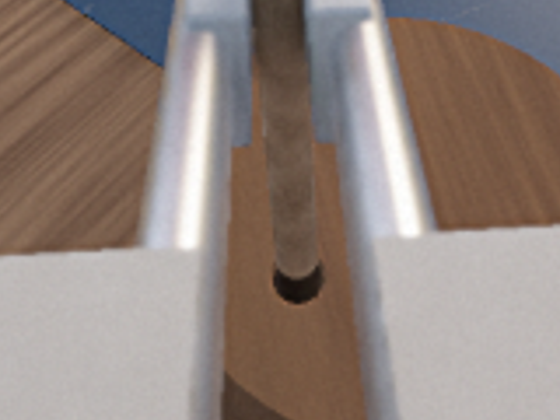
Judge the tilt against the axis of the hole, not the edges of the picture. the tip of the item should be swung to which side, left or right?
left
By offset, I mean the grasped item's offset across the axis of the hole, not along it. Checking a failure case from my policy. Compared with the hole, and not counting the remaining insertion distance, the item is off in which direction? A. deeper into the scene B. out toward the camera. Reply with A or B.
B
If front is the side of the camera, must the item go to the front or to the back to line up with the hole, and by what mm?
To the back, 3.3 mm.
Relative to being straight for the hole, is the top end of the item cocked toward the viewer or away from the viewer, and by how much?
Toward the viewer, 3°
